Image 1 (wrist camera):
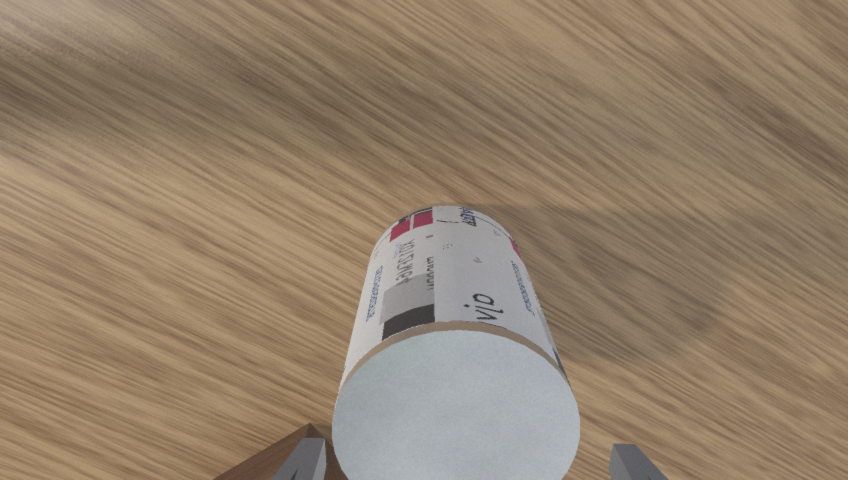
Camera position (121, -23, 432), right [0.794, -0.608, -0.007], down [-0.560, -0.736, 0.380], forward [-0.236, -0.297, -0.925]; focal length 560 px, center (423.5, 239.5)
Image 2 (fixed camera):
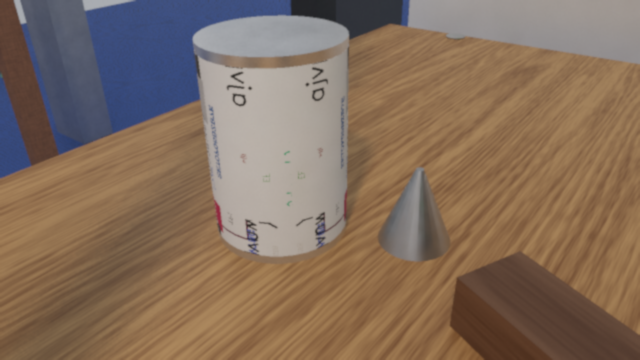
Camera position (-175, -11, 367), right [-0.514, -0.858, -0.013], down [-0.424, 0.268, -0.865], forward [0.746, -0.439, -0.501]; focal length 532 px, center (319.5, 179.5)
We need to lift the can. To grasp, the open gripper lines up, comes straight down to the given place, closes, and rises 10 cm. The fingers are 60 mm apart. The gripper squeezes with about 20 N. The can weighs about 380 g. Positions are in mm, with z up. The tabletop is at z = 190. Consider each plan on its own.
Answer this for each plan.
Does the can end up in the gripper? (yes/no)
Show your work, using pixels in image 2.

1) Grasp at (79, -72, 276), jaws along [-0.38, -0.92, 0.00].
Open fingertips: (100, 90) and (225, 82)
Their height above the table: 86 mm
Way in: a finger hits the can at (227, 38).
Answer: no

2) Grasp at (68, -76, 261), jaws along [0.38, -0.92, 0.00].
Open fingertips: (130, 142) and (225, 102)
Their height above the table: 71 mm
Way in: a finger hits the can at (228, 29).
Answer: no
